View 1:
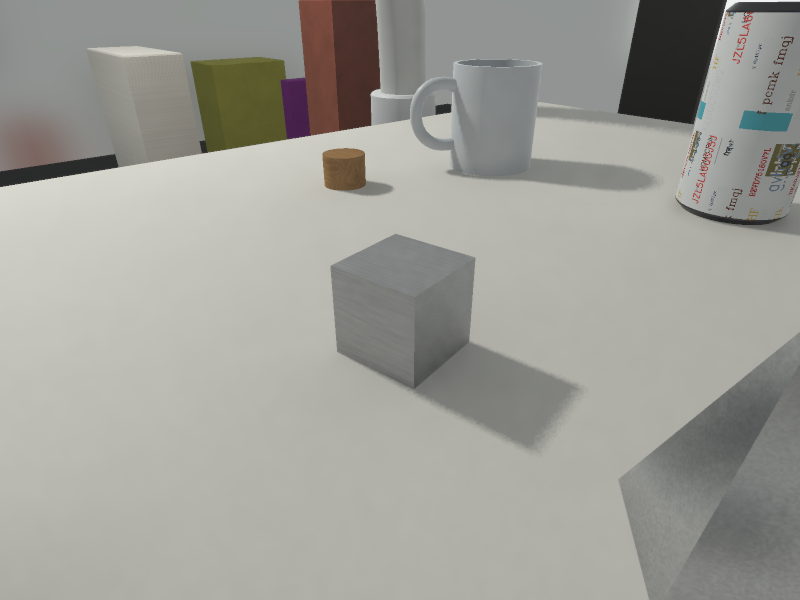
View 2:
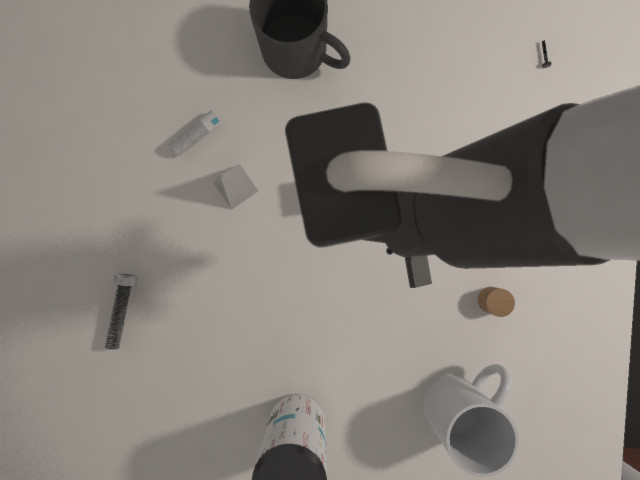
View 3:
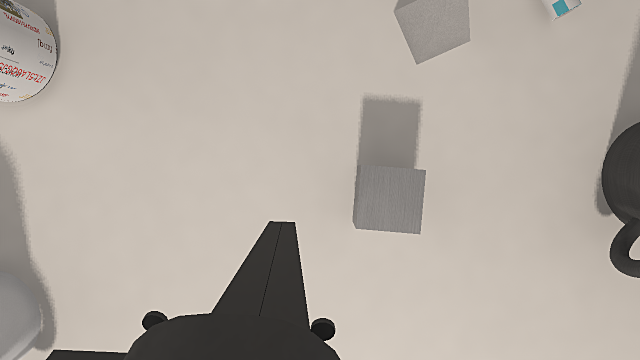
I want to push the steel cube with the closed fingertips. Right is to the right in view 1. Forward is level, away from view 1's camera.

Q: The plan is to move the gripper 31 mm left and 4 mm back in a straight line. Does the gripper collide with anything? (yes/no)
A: no
